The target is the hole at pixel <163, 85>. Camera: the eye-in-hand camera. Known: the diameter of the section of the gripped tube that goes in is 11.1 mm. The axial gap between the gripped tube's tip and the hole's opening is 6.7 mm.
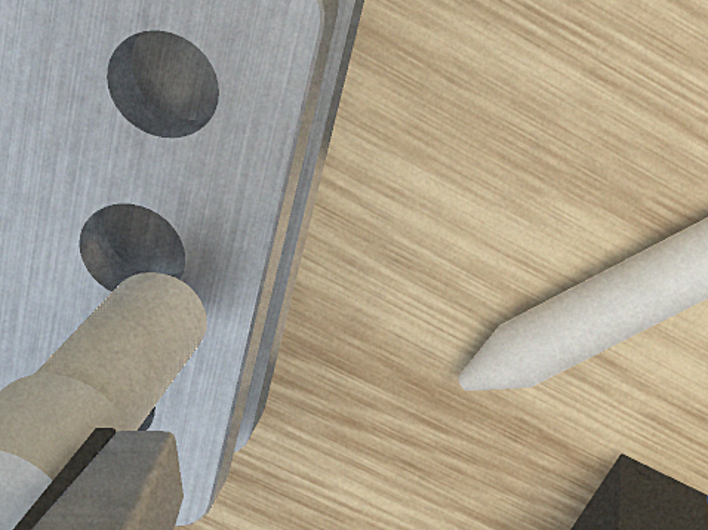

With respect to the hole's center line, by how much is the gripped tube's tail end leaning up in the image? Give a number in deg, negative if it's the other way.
0
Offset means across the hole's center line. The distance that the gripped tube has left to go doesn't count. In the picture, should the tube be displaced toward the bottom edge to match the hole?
No
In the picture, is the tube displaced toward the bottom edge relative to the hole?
Yes
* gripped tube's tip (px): (161, 312)
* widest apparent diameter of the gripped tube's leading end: 90 px
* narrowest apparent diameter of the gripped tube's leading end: 74 px
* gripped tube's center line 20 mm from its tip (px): (86, 401)
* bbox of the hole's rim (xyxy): [106, 30, 218, 137]
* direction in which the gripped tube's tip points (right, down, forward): [0.01, -0.39, 0.92]
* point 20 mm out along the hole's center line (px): (87, 141)
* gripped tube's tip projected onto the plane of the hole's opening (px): (181, 287)
